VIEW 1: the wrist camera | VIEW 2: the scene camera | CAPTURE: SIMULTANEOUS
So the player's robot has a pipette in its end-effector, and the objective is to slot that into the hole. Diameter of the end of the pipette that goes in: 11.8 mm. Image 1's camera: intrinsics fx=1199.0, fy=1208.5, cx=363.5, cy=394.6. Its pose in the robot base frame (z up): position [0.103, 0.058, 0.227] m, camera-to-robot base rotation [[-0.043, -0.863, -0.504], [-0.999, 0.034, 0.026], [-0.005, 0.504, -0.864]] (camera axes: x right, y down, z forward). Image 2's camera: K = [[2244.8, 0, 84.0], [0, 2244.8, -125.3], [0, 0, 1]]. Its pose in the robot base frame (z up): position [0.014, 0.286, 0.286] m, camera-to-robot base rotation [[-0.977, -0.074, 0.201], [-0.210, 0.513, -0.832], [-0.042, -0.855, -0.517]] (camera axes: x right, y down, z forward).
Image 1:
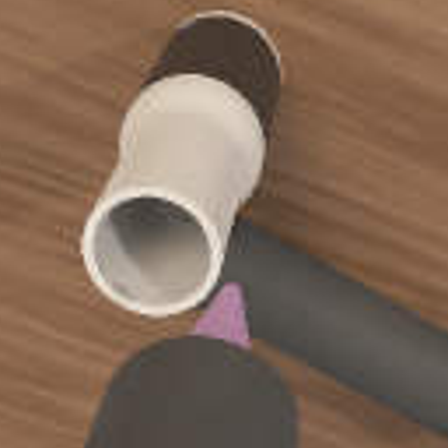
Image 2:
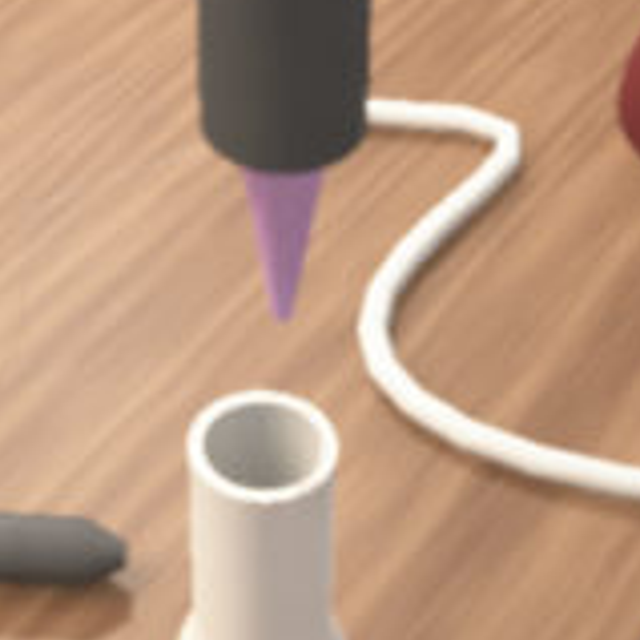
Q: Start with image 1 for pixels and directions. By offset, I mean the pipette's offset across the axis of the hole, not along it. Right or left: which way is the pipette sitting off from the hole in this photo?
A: right
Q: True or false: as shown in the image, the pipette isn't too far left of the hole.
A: True
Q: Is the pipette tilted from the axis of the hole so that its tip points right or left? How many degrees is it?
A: 0°
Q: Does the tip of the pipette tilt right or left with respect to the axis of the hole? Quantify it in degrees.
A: 0°
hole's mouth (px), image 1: (152, 252)
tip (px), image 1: (231, 292)
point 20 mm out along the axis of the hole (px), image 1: (124, 323)
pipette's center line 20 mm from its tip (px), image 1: (212, 374)
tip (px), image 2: (282, 314)
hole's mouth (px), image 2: (262, 445)
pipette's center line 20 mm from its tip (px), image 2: (282, 188)
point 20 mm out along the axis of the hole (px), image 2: (262, 321)
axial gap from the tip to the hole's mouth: 11.1 mm
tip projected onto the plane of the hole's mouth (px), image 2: (281, 381)
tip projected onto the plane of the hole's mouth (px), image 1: (239, 255)
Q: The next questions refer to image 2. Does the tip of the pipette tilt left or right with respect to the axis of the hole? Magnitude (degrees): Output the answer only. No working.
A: 0°
